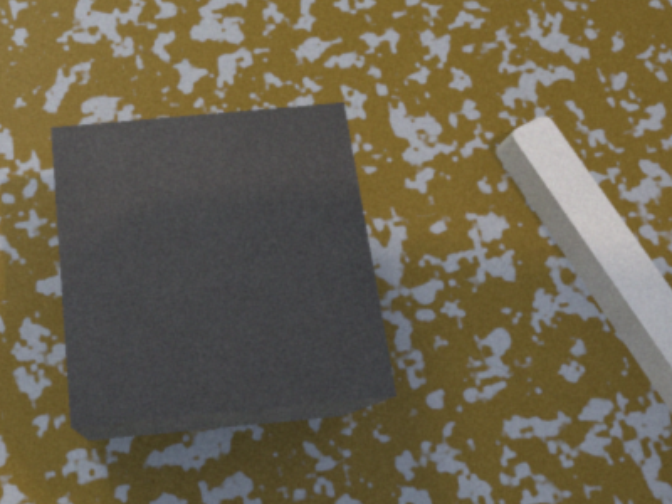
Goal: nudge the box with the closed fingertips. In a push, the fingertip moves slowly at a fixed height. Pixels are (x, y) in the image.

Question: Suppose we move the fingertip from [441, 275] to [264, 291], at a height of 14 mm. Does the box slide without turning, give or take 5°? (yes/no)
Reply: yes
